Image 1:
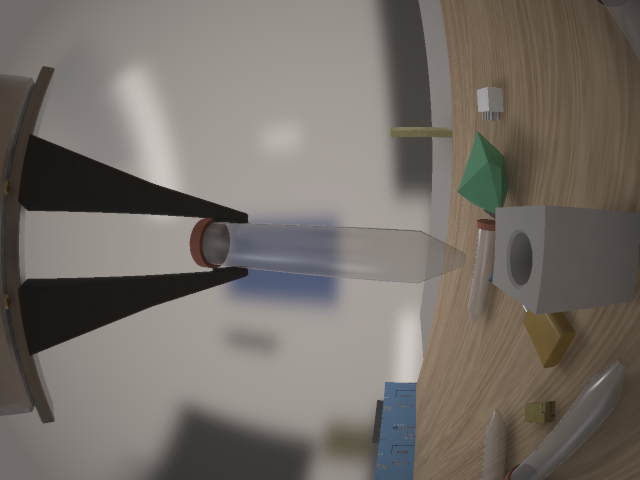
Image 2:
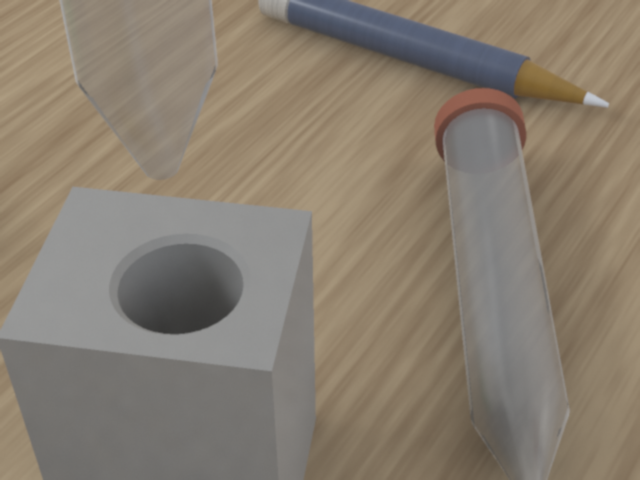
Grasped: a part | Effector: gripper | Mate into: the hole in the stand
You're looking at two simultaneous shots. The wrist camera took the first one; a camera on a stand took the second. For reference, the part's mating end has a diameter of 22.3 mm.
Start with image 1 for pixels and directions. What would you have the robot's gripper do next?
Swing the part's back end 3° down in the image, pivoting on its leading end. Then slide it straight in.
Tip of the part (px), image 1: (464, 259)
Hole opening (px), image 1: (518, 259)
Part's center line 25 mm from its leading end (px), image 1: (407, 256)
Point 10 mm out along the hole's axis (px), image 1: (499, 259)
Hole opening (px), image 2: (179, 282)
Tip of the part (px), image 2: (161, 169)
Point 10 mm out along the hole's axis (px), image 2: (174, 243)
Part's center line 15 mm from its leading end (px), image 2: (150, 94)
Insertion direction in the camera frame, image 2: [0.01, 0.73, 0.69]
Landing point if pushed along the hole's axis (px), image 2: (177, 282)
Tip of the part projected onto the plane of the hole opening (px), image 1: (517, 259)
